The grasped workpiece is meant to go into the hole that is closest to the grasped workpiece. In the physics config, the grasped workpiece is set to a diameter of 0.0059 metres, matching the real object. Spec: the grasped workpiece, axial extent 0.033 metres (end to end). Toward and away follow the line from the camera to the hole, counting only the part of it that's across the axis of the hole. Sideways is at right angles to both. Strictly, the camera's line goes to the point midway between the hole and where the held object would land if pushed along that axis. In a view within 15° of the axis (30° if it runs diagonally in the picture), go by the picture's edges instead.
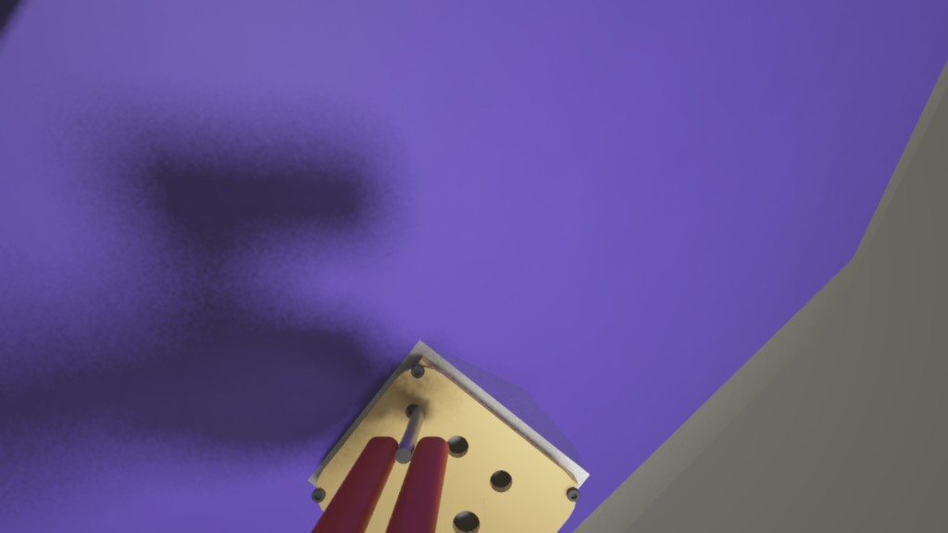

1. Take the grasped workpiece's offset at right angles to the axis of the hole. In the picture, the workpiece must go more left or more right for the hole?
More left
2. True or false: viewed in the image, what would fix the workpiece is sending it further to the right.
False
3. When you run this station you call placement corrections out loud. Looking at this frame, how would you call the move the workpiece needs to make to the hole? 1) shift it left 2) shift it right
1
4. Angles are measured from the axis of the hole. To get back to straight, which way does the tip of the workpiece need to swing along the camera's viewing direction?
Away from the camera
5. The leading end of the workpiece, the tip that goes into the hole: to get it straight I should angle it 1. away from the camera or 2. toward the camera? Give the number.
1
